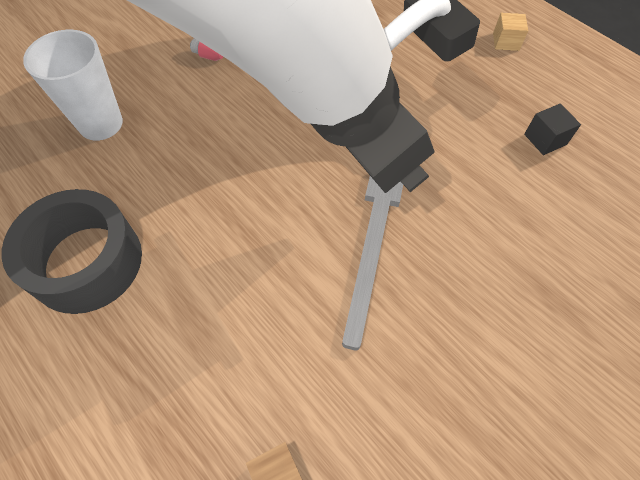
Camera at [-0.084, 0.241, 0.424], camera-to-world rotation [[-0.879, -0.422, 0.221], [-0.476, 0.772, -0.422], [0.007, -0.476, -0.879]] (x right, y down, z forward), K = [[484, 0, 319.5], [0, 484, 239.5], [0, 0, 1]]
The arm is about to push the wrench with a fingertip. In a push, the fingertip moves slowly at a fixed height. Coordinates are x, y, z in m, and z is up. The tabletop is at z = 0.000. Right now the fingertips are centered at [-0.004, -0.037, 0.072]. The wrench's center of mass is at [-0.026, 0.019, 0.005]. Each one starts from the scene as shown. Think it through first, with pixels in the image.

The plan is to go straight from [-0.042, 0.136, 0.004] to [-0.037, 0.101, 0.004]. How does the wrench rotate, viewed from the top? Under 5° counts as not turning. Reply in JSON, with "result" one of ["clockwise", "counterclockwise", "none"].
Center of mass: [372, 243]
Path: [331, 355] to [344, 319]
The line of the push goes through the center of mass.
That leaves almost no lever to turn it.
Answer: {"result": "none"}

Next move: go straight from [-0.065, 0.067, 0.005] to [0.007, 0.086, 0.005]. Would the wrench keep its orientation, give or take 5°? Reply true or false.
Center of mass: [372, 243]
Path: [388, 302] to [310, 284]
Looking along the push, its line passes 0.057 m left of the center of mass.
Pushing on the left turns it clockwise.
Answer: false

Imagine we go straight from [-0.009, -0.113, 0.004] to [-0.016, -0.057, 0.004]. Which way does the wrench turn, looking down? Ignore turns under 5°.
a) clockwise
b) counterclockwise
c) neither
Center of mass: [372, 243]
Path: [409, 145] to [394, 184]
Looking along the push, its line passes 0.001 m right of the center of mass.
That leaves almost no lever to turn it.
Answer: c
